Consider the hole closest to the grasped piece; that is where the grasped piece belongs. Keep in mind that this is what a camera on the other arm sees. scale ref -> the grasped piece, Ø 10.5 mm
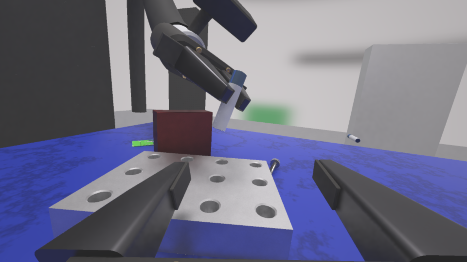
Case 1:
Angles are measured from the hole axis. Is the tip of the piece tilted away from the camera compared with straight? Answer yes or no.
no
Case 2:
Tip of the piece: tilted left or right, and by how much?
Left by 18°
